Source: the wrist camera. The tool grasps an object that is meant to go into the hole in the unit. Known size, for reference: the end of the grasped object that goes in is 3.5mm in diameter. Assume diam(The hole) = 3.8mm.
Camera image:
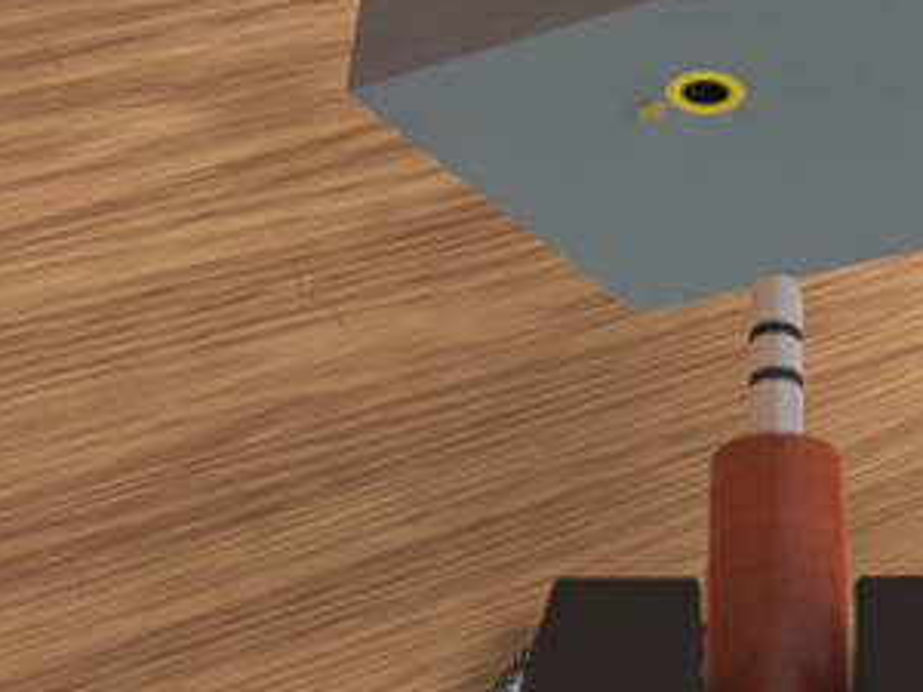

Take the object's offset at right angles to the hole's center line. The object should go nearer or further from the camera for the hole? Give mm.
Further, 2.5 mm.
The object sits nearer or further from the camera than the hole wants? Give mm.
Nearer, 2.5 mm.
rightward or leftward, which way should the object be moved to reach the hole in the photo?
leftward
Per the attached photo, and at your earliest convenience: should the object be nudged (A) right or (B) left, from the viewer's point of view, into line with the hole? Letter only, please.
B
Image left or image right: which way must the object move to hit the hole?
Image left
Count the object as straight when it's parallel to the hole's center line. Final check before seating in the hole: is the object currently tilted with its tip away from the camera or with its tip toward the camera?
It is tilted with its tip 8° away from the camera.
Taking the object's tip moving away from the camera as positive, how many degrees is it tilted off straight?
8°
